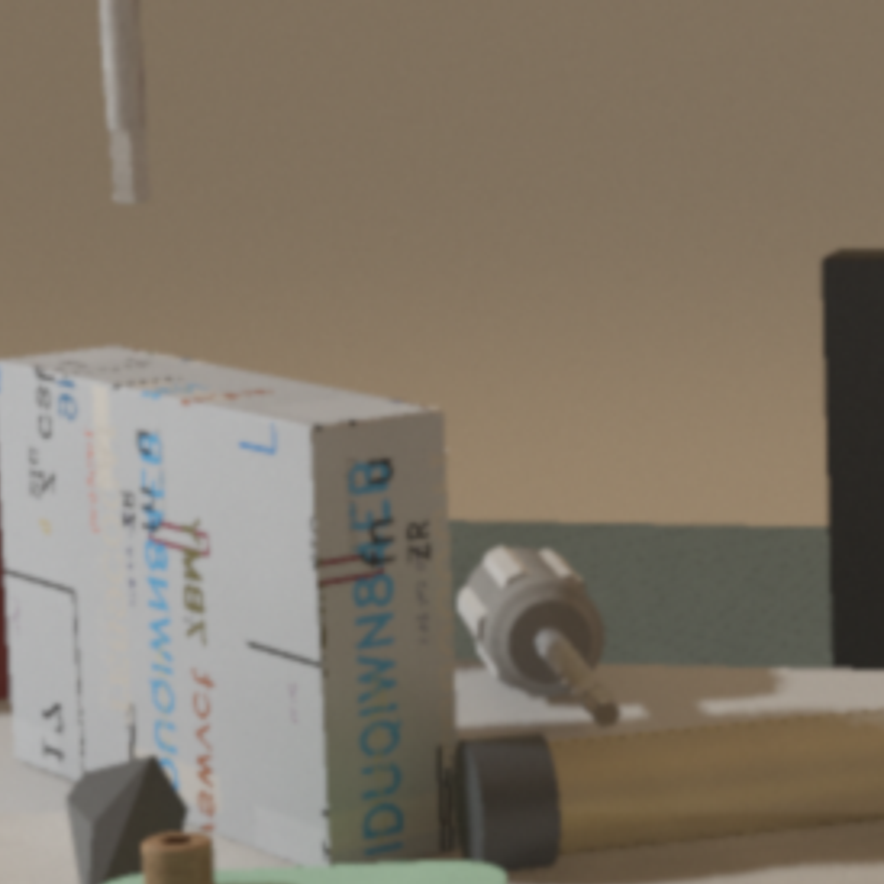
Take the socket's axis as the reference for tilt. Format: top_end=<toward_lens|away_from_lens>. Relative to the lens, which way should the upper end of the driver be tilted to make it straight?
top_end=away_from_lens
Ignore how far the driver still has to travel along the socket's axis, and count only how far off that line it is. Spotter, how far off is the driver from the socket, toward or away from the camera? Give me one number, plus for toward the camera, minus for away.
-6.5 mm
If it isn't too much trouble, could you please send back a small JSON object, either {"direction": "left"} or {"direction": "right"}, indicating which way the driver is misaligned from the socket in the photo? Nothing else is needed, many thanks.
{"direction": "left"}
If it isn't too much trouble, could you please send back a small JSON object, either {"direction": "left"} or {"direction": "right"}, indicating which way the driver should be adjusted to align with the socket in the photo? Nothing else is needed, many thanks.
{"direction": "right"}
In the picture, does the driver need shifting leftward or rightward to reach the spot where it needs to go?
It needs shifting rightward.
